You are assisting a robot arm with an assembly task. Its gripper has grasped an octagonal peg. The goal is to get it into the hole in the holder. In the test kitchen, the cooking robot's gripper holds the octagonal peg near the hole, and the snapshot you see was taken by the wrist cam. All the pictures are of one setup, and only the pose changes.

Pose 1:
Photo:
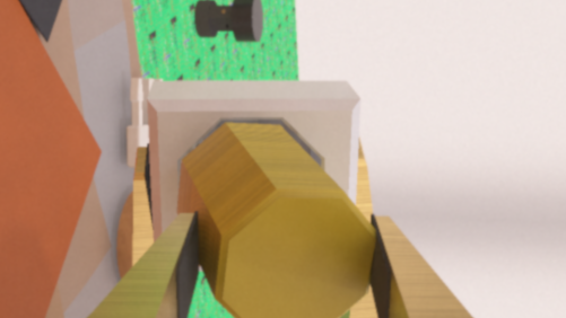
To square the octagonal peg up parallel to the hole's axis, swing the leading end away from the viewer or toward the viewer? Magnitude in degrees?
4.2° away
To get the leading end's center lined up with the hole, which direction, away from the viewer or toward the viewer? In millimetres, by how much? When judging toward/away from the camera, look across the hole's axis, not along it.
2.2 mm away
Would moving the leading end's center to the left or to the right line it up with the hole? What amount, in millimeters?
1.8 mm right
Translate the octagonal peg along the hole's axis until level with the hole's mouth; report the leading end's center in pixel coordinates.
(243, 180)
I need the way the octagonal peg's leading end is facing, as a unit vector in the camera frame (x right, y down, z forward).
[-0.31, -0.37, 0.88]

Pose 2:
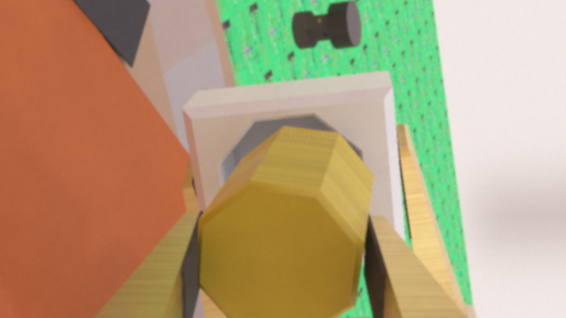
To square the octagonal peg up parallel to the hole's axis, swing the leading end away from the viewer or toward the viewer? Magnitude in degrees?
1.0° away
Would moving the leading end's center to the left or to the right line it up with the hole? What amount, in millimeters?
3.3 mm left
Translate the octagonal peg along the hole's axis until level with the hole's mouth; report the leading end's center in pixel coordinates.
(306, 187)
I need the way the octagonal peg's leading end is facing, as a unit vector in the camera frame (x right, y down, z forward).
[0.13, -0.32, 0.94]
